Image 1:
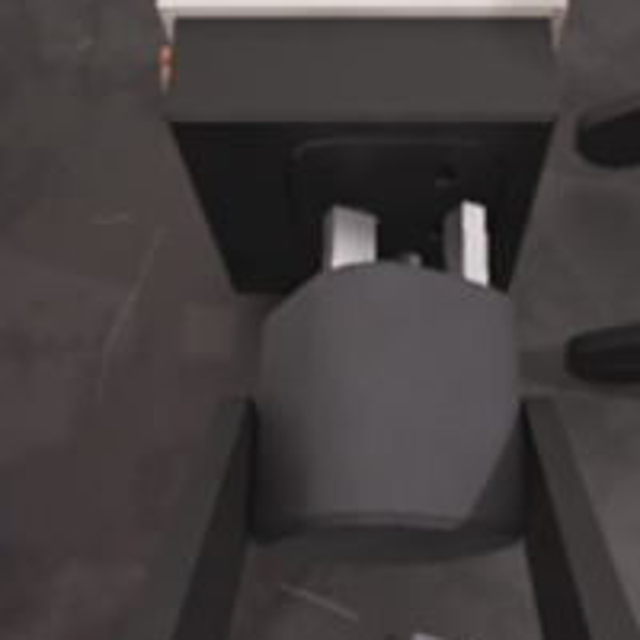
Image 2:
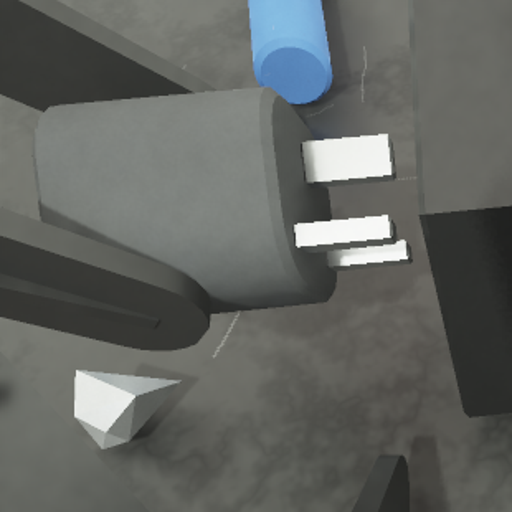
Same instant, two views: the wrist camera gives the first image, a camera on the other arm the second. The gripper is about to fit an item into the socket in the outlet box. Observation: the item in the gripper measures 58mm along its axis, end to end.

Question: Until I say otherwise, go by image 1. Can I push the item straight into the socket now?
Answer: No. Turn the item 29.4° counterclockwise, as seen from its rear end. Move the item 1.6 mm right and 5.2 mm farther from the camera. Then slide it straight in.
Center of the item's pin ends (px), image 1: [386, 224]
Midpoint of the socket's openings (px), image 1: [395, 205]
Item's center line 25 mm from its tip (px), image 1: [386, 352]
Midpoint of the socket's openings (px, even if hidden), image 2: [435, 215]
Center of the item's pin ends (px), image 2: [397, 194]
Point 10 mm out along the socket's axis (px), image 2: [387, 220]
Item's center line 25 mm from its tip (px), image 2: [272, 206]
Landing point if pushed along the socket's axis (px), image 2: [431, 191]
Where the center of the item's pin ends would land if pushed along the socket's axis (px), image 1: [387, 191]
